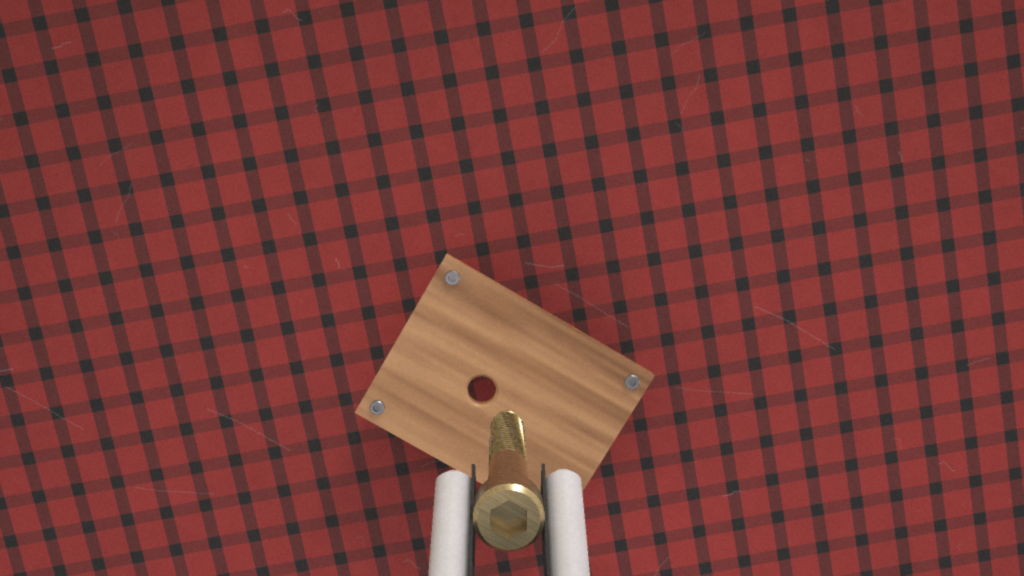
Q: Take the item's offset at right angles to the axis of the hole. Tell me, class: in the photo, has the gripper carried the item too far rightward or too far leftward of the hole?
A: It has carried it too far rightward.
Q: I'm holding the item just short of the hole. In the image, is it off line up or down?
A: up
